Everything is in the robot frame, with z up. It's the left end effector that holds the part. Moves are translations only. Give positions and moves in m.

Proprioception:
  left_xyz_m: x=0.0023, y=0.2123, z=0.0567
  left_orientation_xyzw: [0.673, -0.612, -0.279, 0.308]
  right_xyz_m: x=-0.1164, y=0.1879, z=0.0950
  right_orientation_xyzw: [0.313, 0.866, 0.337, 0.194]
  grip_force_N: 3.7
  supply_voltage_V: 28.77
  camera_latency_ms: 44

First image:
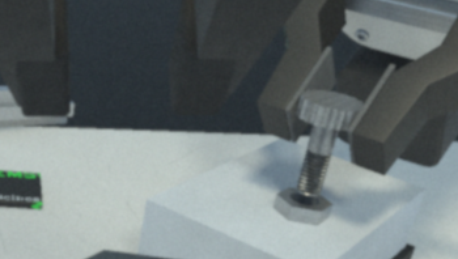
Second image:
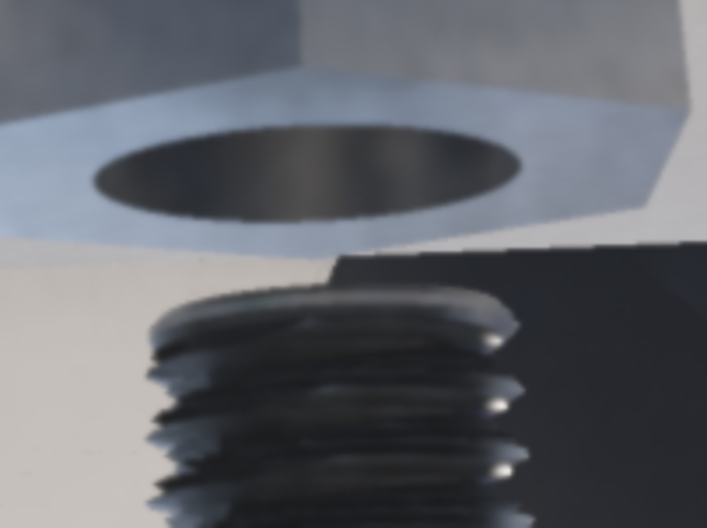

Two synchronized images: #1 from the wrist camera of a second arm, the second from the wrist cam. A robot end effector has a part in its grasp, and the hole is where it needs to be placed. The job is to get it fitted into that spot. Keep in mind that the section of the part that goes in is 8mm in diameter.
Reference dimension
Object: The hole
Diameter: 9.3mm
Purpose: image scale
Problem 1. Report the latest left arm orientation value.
[0.673, -0.612, -0.279, 0.308]
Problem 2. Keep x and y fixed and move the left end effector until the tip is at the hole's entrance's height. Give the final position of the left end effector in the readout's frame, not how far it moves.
x=0.0023, y=0.2123, z=0.0538
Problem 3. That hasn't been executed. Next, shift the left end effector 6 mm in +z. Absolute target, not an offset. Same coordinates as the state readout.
x=0.0023, y=0.2123, z=0.0627
